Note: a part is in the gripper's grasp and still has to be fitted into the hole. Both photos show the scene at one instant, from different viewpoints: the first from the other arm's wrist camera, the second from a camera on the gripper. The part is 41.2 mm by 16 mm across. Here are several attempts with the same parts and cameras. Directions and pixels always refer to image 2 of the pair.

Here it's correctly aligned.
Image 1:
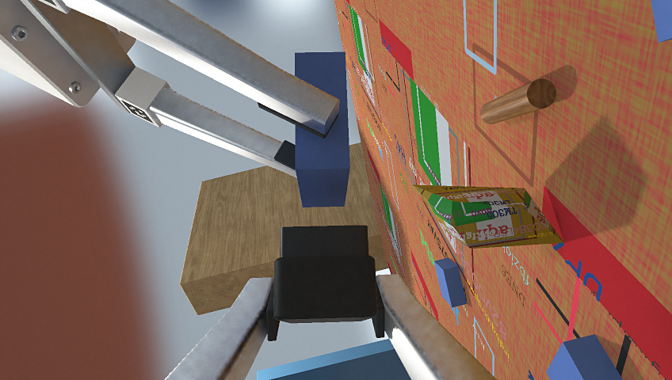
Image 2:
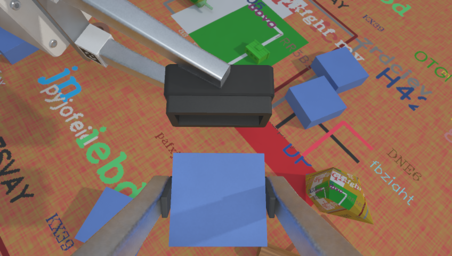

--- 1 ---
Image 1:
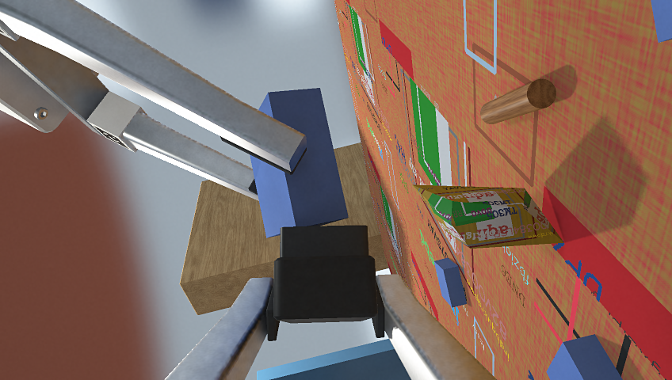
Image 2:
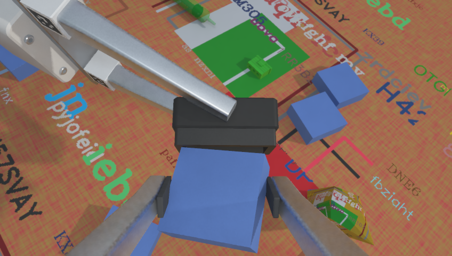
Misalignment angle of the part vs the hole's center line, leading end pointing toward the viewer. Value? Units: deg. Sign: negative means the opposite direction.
-11
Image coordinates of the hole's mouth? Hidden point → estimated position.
[225, 150]
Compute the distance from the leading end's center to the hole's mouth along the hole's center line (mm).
4.8 mm

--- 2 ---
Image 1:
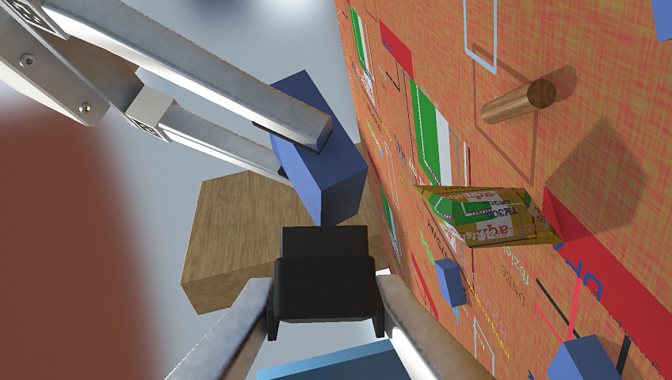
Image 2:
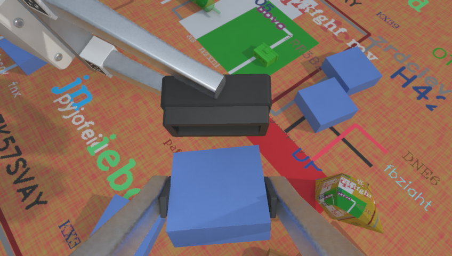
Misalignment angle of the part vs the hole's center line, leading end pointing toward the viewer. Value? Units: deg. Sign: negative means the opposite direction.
-28
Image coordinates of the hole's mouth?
[217, 130]
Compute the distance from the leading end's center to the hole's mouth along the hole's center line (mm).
12.9 mm

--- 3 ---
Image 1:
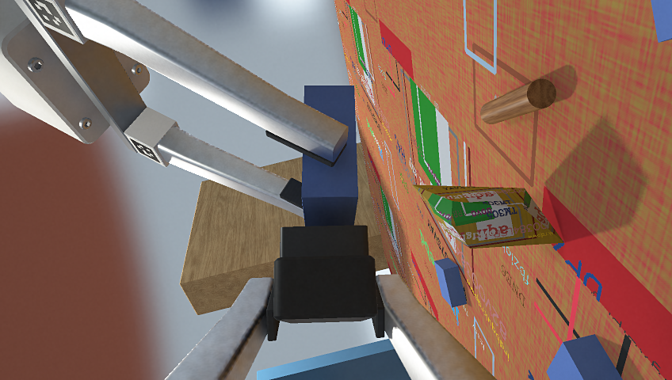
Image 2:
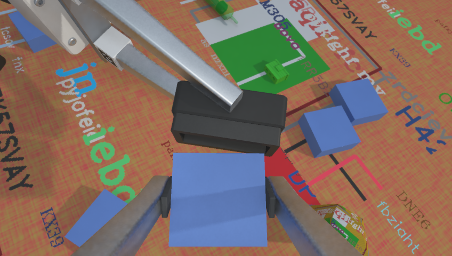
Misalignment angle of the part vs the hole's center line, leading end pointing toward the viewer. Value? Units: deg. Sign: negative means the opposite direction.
1
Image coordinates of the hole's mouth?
[224, 144]
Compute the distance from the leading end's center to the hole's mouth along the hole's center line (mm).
5.8 mm

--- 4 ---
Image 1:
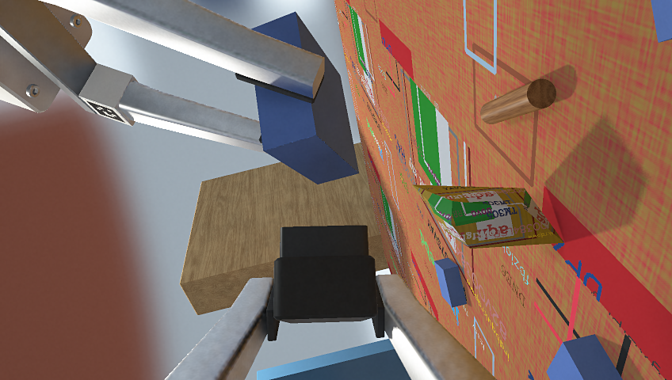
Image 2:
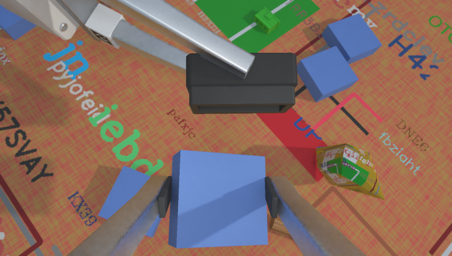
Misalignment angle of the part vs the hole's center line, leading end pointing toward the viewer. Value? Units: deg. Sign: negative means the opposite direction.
-8
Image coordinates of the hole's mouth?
[240, 109]
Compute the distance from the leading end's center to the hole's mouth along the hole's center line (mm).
23.2 mm

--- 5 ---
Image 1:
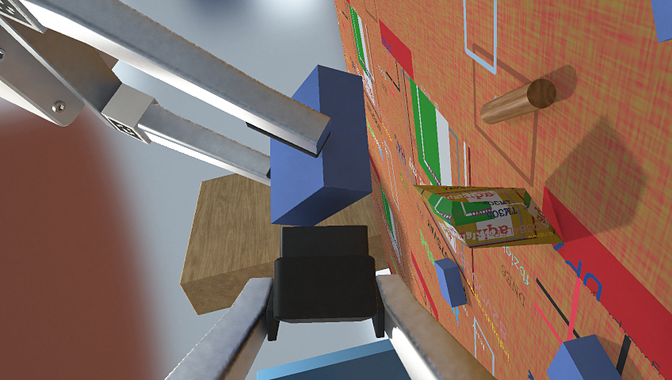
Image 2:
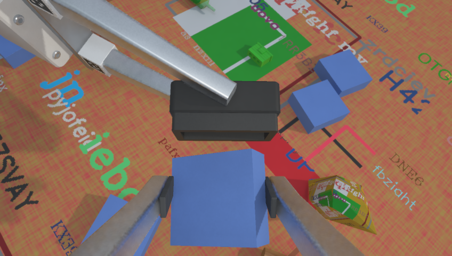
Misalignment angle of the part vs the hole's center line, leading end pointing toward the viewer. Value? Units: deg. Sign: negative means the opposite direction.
-2
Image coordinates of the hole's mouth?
[224, 136]
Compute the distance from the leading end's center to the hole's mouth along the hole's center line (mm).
10.3 mm
